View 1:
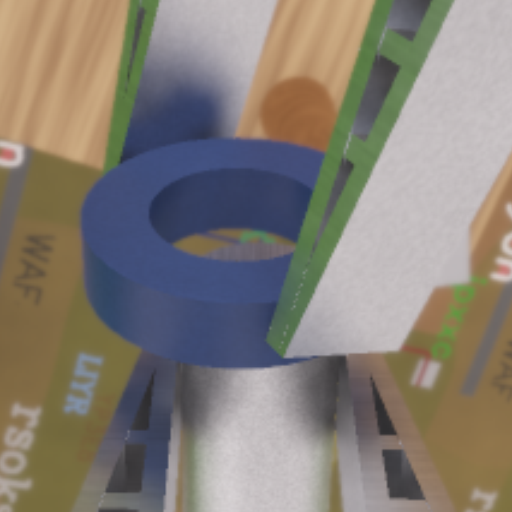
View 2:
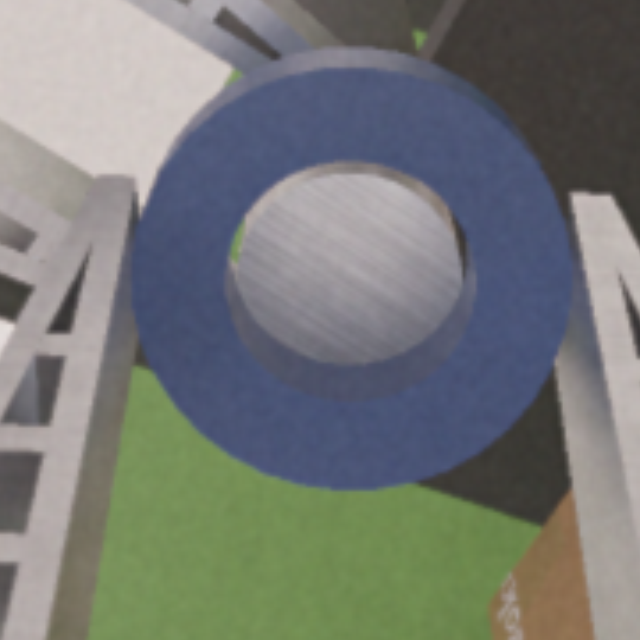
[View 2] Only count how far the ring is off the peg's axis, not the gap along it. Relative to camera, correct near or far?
Far
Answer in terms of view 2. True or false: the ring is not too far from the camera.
True
